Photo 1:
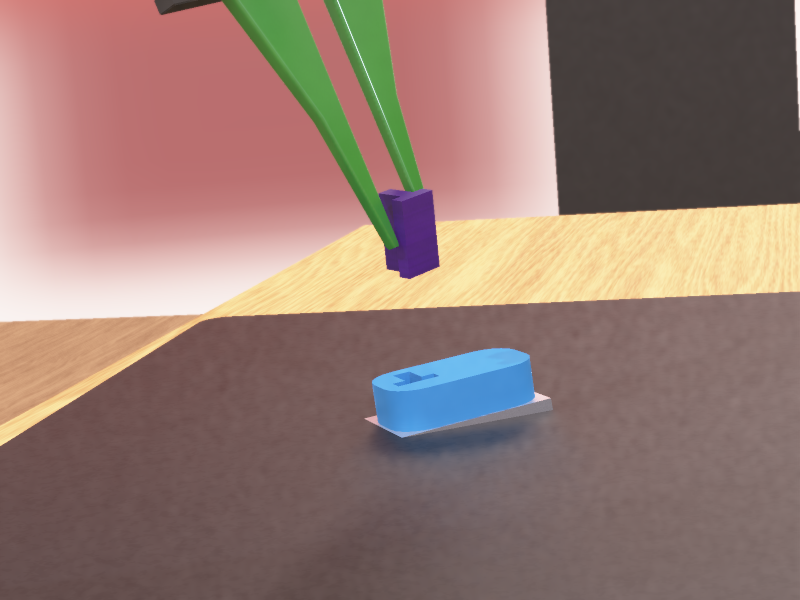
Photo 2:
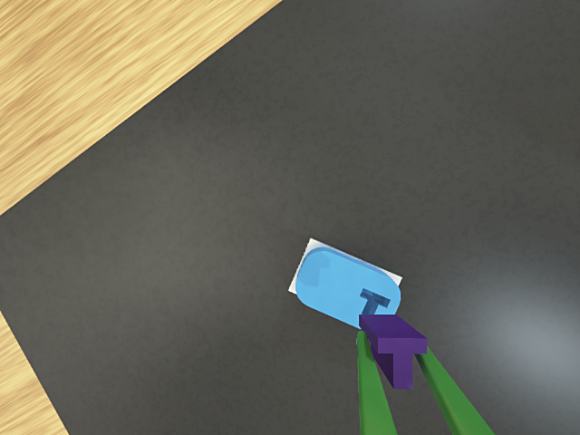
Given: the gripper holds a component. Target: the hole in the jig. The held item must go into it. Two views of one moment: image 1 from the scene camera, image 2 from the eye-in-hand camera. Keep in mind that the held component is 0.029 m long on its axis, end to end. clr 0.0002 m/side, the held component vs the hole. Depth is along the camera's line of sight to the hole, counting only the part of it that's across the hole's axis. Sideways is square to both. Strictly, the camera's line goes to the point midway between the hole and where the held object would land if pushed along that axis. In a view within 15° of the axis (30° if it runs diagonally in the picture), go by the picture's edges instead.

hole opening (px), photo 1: (409, 377)
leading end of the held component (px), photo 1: (408, 269)
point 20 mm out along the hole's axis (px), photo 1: (402, 325)
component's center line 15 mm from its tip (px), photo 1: (404, 231)
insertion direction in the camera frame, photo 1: [0.15, 0.97, 0.19]
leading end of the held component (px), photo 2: (378, 333)
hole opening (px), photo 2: (370, 307)
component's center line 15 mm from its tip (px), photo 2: (389, 346)
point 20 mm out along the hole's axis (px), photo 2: (378, 321)
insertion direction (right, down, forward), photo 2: [0.07, -0.05, 1.00]
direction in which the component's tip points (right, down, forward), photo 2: [0.01, 0.07, 1.00]
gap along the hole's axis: 40.3 mm
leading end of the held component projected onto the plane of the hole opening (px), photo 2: (362, 302)
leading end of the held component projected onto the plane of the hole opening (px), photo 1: (424, 374)
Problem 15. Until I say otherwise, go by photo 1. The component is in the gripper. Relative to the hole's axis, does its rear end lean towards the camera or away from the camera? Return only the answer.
towards
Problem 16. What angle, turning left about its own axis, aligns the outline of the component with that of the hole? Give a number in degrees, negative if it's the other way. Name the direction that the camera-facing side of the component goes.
23
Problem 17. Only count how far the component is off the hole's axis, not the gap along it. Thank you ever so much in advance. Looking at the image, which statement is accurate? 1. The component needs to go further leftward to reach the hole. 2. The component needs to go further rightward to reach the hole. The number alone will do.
1
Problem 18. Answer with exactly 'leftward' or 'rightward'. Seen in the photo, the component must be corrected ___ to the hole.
leftward
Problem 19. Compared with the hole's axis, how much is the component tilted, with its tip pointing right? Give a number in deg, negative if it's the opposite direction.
-2
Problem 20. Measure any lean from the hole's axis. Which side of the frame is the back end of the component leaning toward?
Right
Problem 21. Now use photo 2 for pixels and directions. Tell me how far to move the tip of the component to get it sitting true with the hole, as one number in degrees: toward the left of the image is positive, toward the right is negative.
-6°
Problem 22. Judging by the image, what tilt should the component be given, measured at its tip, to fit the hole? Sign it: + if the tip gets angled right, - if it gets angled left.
6°
